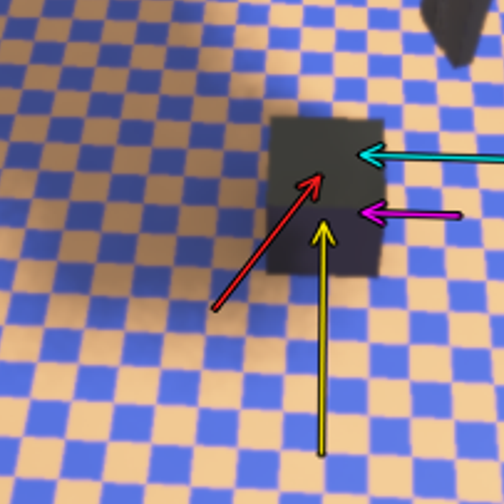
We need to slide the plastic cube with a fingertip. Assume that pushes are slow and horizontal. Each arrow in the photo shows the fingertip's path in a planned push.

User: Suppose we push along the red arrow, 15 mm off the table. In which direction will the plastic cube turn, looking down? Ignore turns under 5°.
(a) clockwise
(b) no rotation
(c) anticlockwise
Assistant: a
